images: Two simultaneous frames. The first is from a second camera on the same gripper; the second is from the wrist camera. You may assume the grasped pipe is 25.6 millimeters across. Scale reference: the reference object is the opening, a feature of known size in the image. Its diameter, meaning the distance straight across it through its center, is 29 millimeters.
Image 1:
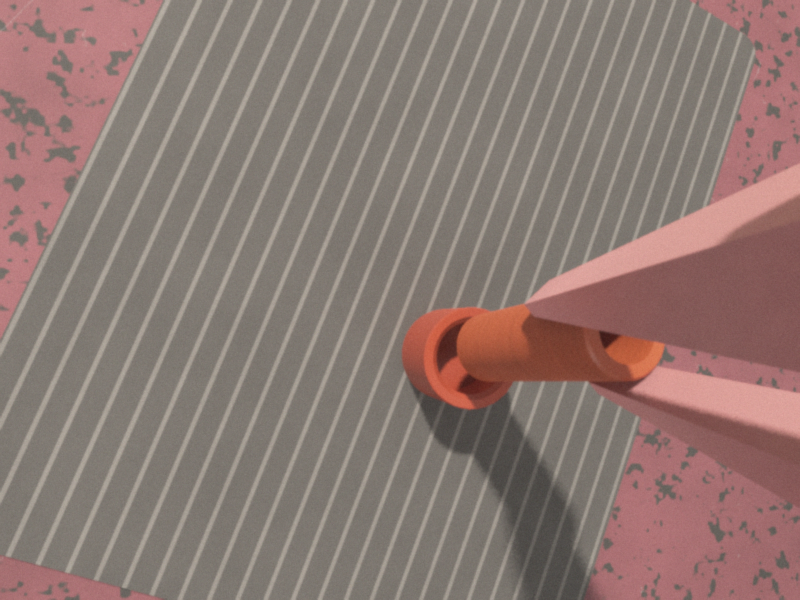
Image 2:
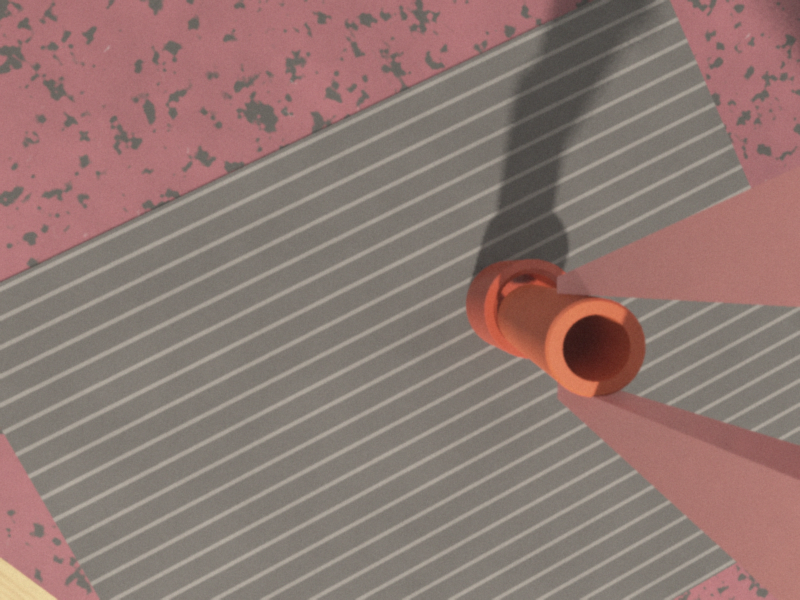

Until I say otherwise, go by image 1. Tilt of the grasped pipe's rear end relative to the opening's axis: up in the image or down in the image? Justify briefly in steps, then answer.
Leading end at [487, 347]
50 mm back along its center line: [564, 338]
If it were straight, that would be at [553, 354]
The difference has a component of 17.3 px up in the image
At about 3.35 px/mm, that's 17.3 / 3.35 = 5.2 mm
Its rear end leans asin(5.2 / 50) = 6° that way, so its leading end points down in the image
=> Up
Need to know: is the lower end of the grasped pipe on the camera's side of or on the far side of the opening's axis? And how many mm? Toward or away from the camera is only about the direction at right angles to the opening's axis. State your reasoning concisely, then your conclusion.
Image 1: leading end at [487, 347], opening at [472, 358]
Image 2: leading end at [531, 317], opening at [533, 309]
Let g be the gap along the axis, d the offset away from image 1's camera, and s the offset downward in image 1
s ≈ -5.0 mm
In image 1 it looks 4.9 mm out along the axis: 0.37 g + 0.93 d + 0.03 s = 4.9
In image 2 it looks -0.2 mm out along the axis: 0.33 g - 0.74 d + 0.59 s = -0.2
Solving: g = 10.8 mm, d = 1.1 mm
=> 1.1 mm to the far side
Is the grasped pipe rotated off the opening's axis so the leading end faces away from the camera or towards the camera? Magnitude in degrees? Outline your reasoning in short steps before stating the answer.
If it were straight, the grasped pipe would be seen about 23° from end-on
It's seen about 27° from end-on
Its rear end leans 27 - 23 = 4° away from the camera, so its leading end points towards the camera
=> 4° towards
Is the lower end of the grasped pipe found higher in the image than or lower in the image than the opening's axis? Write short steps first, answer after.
Leading end at [487, 347], opening at [472, 358]
Gap along the axis ≈ 10.7 mm
Pushed straight in, it lands at [477, 346]
Its miss has a component of 12.6 px up in the image
Scale that way ≈ 2.53 px/mm
Offset = 12.6 / 2.53 = 5.0 mm
=> Higher
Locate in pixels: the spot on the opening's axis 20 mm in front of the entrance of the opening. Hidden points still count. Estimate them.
[493, 361]
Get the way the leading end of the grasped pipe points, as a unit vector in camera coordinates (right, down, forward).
[-0.32, 0.14, 0.94]
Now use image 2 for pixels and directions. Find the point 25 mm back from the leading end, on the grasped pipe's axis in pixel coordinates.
[546, 324]
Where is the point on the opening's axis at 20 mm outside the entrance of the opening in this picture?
[551, 312]
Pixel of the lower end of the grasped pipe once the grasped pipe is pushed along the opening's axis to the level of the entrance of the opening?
[522, 315]
